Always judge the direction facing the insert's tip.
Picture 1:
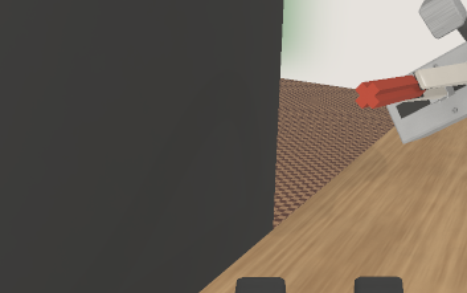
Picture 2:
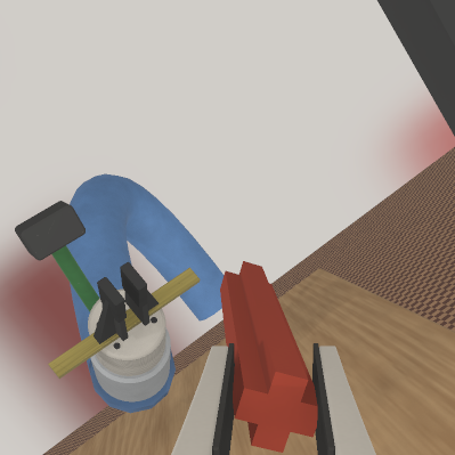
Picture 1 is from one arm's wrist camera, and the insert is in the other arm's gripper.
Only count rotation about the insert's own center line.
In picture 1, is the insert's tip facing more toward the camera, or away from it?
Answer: toward
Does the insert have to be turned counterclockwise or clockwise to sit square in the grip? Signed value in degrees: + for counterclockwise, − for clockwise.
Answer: -17
